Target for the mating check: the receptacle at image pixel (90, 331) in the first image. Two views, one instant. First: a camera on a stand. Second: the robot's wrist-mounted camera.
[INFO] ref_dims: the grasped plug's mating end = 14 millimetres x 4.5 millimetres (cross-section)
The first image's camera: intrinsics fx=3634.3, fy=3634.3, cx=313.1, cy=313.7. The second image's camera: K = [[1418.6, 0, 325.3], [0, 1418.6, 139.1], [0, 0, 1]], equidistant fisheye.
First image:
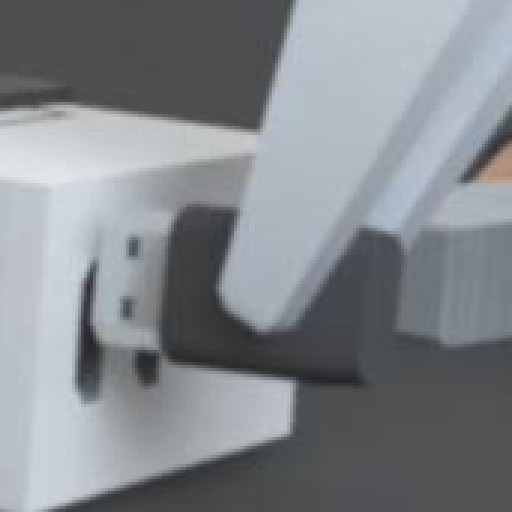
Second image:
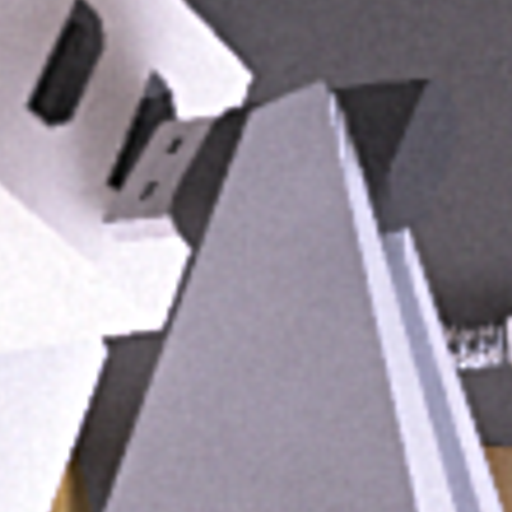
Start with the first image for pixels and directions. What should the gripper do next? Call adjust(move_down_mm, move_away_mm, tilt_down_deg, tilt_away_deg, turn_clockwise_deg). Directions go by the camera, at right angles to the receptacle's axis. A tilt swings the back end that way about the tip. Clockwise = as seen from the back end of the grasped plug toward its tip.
adjust(6.0, 1.6, 2, 5, -7)
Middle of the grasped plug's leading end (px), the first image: [107, 274]
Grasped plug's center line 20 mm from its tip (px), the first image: [273, 295]
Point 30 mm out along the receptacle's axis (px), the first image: [352, 378]
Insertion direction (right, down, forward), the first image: [-0.88, -0.15, 0.44]
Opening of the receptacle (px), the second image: [146, 140]
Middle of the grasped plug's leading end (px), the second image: [141, 188]
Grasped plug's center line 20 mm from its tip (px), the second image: [307, 167]
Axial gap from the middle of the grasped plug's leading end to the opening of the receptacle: 1.6 mm
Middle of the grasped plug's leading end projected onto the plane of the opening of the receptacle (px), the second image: [129, 191]
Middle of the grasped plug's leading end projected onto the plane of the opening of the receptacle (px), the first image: [93, 271]
